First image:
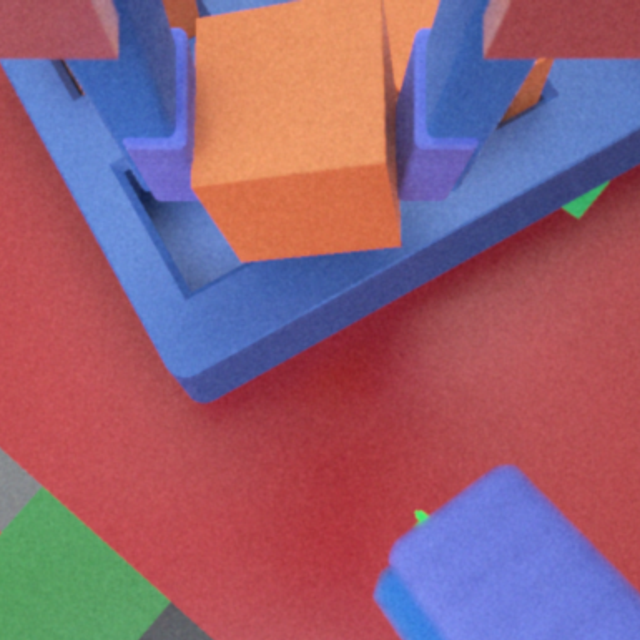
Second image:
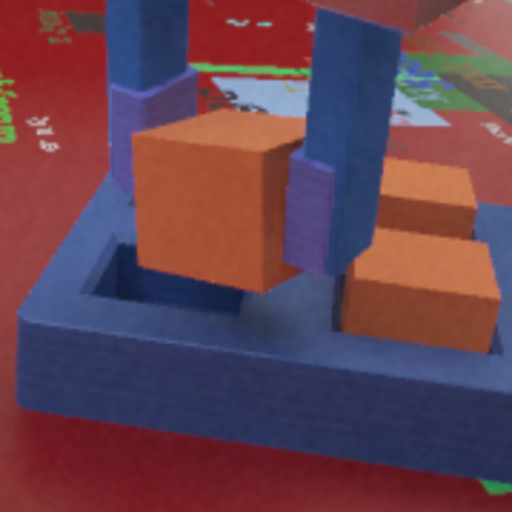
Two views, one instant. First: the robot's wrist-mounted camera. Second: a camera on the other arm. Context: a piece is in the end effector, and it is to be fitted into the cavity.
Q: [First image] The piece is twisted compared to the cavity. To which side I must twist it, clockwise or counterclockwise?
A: Counterclockwise
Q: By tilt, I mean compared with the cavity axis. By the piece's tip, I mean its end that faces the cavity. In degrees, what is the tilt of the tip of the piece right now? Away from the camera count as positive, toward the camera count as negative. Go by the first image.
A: -2.0°
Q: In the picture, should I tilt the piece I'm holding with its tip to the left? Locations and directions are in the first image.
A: Yes
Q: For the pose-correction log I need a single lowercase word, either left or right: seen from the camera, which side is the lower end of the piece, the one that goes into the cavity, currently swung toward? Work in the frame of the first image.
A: right
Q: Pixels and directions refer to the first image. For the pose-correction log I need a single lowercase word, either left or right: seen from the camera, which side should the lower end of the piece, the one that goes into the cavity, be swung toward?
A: left
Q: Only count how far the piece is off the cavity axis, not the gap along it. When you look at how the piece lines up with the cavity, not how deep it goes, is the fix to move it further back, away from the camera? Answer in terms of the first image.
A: Yes
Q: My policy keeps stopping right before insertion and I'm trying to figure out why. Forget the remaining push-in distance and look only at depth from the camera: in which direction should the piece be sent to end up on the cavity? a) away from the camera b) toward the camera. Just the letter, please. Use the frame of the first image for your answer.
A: a
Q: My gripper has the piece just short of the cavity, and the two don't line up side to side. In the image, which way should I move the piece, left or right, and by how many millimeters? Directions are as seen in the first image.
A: Left, 20 mm
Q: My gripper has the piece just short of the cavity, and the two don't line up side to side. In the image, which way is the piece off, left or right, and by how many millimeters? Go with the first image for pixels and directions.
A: Right, 20 mm
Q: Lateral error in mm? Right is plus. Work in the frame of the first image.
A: 20 mm
